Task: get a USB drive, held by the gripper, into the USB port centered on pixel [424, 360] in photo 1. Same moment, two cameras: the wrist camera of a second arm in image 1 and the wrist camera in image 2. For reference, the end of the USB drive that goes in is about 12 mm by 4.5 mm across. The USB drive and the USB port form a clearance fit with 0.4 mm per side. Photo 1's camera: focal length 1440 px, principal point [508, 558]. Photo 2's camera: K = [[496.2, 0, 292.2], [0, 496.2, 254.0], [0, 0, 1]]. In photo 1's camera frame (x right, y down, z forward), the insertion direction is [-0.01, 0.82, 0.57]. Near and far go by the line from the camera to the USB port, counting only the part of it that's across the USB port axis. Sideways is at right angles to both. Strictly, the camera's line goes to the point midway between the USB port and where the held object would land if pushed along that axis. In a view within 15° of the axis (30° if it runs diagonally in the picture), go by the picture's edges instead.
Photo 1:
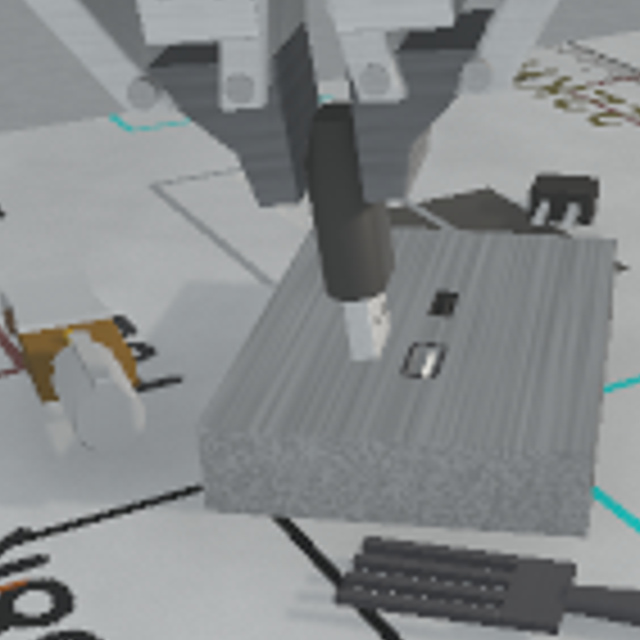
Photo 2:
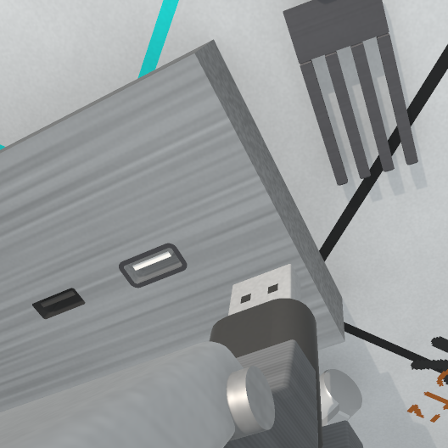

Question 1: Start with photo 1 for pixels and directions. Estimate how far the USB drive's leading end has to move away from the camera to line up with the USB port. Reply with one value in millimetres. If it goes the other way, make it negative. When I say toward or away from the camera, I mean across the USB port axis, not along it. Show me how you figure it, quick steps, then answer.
Photo 1: tip at [371, 345], USB port at [424, 360]
Photo 2: tip at [266, 282], USB port at [152, 266]
Let g be the gap along the axis, d the offset away from photo 1's camera, and s the offset to the right in photo 1
s ≈ -9.6 mm
In photo 1 it looks 2.8 mm out along the axis: 0.89 g + 0.45 d + 0.01 s = 2.8
In photo 2 it looks -6.7 mm out along the axis: 0.59 g + 0.74 d - 0.32 s = -6.7
Solving: g = 16.6 mm, d = -26.5 mm
Answer: 26.5
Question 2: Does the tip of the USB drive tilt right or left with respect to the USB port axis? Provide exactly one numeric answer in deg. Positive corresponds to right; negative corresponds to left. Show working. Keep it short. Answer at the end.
Tip at [371, 345]
30 mm back along its center line: [345, 178]
If it were straight, that would be at [363, 177]
The difference has a component of 18.1 px left
At about 6.22 px/mm, that's 18.1 / 6.22 = 2.9 mm
Its tail end leans asin(2.9 / 30) = 6° that way, so its tip points right
Answer: 6
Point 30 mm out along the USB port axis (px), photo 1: [420, 214]
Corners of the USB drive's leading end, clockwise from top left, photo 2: [232, 284], [290, 262], [301, 280], [243, 301]
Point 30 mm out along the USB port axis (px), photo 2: [102, 358]
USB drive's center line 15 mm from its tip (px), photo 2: [262, 340]
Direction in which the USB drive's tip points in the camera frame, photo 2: [0.00, -0.58, 0.81]
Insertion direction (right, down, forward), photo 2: [0.05, -0.51, 0.86]
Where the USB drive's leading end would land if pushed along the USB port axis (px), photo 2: [273, 239]
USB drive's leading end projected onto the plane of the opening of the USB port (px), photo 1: [375, 427]
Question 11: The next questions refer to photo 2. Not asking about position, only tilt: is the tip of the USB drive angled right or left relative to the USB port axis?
Left
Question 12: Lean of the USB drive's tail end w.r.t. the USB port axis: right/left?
Right
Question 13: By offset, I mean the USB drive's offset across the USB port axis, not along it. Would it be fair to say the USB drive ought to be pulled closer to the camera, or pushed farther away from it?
pushed
